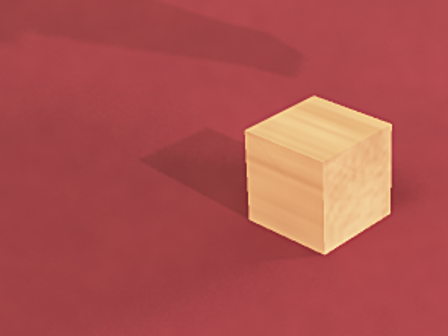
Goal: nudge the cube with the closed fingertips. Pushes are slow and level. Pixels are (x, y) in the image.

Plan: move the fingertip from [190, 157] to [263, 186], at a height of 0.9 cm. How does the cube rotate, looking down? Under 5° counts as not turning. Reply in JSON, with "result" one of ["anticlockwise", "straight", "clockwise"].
{"result": "anticlockwise"}
